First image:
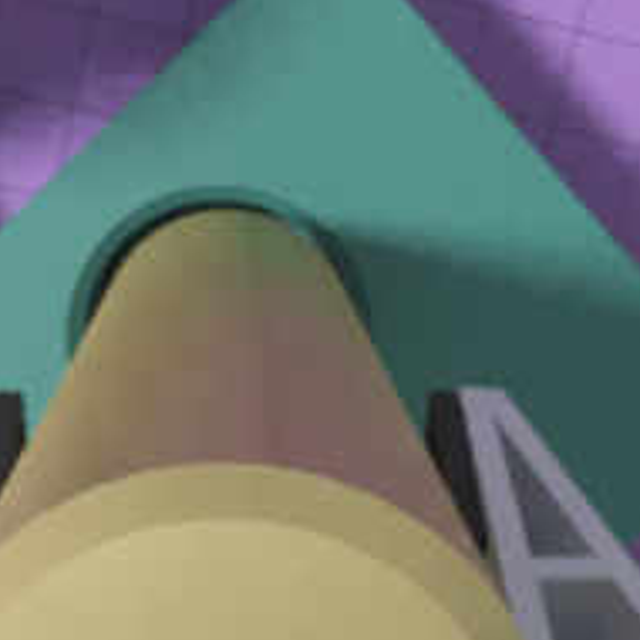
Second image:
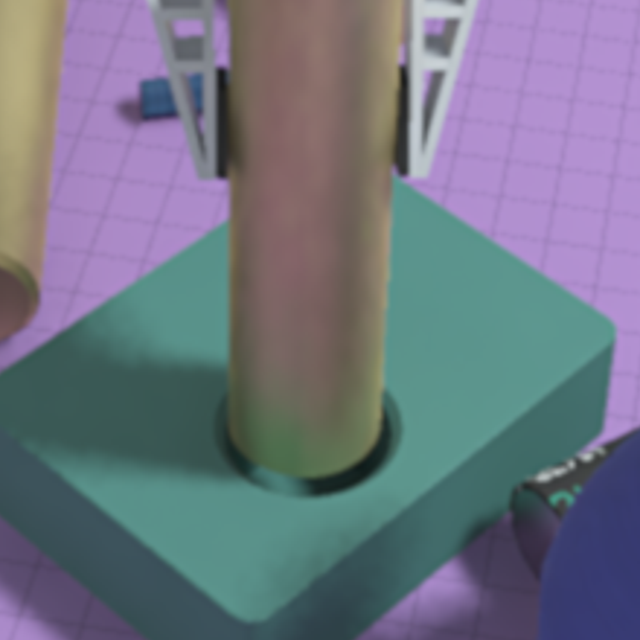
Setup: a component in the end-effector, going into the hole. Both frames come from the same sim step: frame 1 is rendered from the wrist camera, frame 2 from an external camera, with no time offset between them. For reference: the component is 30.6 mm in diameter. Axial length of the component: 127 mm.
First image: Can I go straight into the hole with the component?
Yes. It's lined up and straight, so push it straight in.
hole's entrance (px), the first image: (220, 340)
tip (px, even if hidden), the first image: (226, 333)
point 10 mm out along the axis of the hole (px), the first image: (219, 355)
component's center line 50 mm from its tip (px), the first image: (226, 423)
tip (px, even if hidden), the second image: (304, 425)
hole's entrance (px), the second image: (308, 426)
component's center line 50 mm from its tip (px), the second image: (308, 248)
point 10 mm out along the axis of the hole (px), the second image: (308, 392)
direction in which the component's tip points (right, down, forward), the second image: [-0.05, 0.76, 0.64]
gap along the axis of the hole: 1 mm
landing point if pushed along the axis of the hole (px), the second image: (304, 430)
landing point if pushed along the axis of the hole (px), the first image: (226, 332)
